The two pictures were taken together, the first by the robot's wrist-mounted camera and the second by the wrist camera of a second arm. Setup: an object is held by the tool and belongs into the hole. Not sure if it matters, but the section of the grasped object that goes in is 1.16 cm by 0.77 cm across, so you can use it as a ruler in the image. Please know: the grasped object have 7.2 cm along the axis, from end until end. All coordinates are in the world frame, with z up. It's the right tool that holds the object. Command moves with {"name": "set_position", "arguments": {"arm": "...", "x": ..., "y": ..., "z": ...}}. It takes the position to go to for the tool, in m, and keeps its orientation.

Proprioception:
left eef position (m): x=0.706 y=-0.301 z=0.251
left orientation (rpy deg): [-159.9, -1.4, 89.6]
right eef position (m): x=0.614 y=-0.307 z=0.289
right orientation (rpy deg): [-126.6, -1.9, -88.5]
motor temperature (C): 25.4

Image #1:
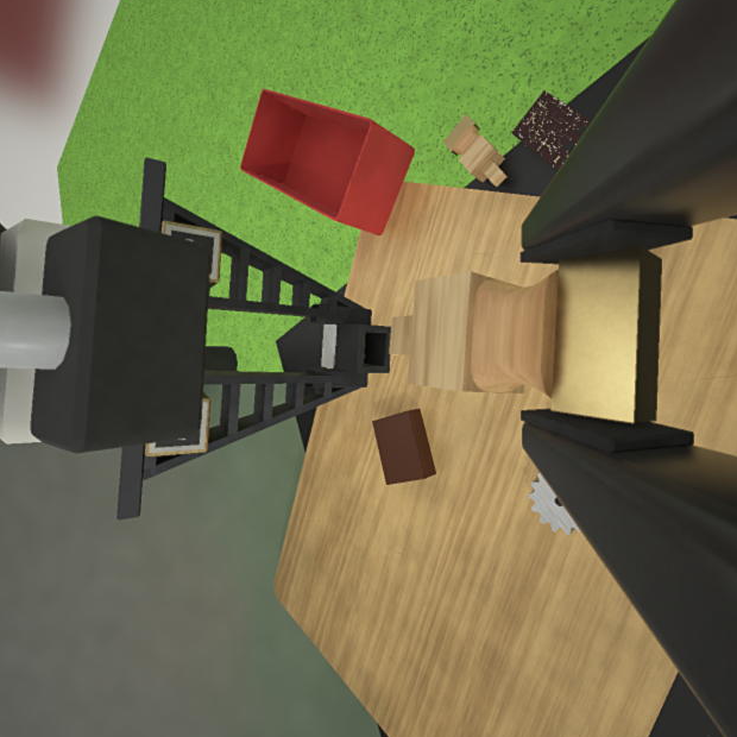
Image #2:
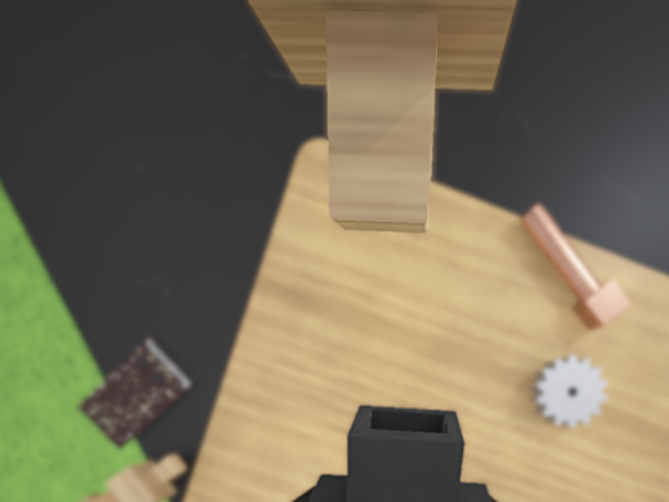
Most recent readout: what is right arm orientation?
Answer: [-126.6, -1.9, -88.5]
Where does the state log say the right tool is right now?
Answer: x=0.614 y=-0.307 z=0.289
